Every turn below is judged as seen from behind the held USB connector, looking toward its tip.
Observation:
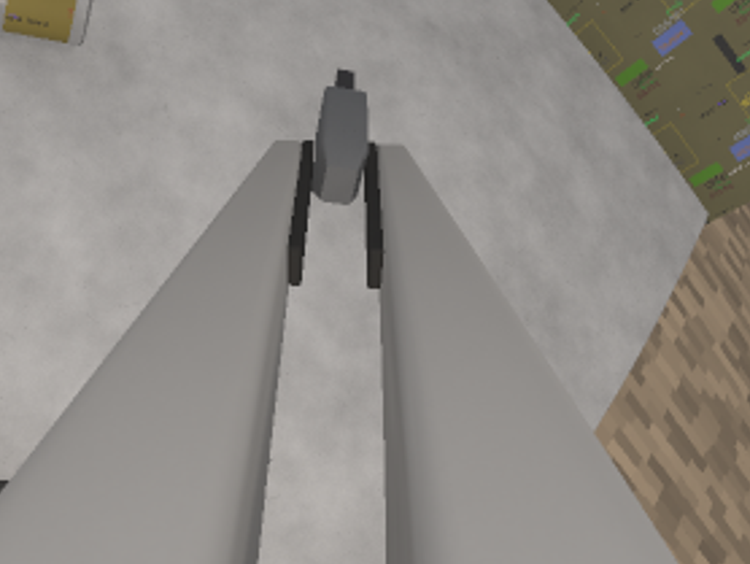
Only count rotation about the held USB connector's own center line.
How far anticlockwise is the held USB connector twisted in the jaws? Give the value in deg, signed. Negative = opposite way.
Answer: -8
